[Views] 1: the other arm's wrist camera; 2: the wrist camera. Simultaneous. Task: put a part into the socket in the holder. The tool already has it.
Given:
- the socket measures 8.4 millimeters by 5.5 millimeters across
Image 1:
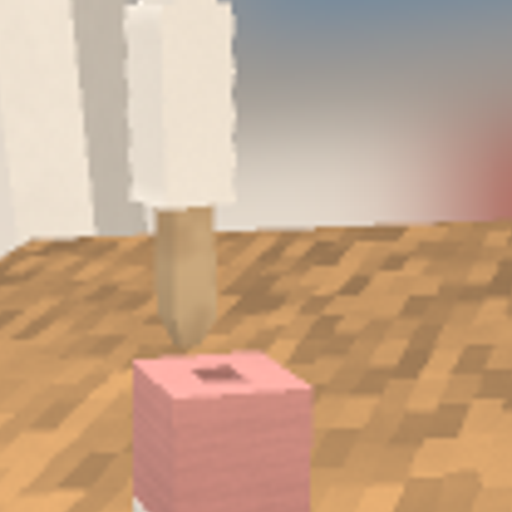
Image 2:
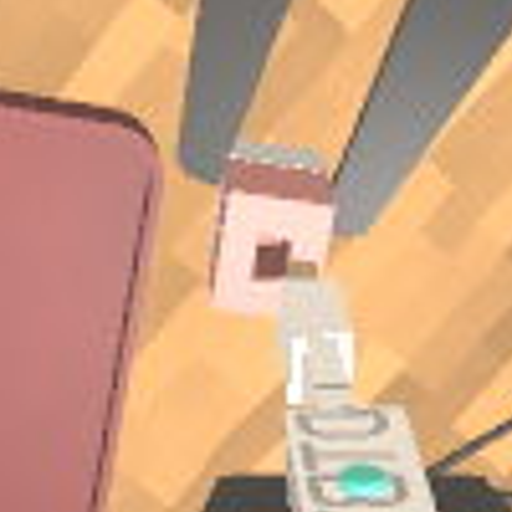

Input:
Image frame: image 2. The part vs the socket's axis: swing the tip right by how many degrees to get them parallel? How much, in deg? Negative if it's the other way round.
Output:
1.5
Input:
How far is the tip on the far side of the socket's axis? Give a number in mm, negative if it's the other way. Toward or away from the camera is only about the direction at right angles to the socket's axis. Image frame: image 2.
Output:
1.4
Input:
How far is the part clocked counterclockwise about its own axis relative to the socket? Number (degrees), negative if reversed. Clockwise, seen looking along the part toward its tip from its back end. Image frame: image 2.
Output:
8.9
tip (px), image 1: [185, 344]
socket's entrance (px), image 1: [219, 373]
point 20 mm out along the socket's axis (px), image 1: [220, 209]
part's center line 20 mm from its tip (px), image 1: [181, 178]
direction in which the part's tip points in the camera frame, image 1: [0.04, 0.93, 0.37]
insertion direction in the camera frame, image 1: [0.02, 0.93, 0.36]
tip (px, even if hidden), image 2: [298, 271]
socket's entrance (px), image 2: [271, 258]
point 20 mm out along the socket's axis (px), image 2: [276, 303]
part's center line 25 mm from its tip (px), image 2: [311, 330]
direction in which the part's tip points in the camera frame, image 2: [-0.04, -0.48, 0.87]
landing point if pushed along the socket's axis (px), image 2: [297, 263]
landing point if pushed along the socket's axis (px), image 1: [185, 375]
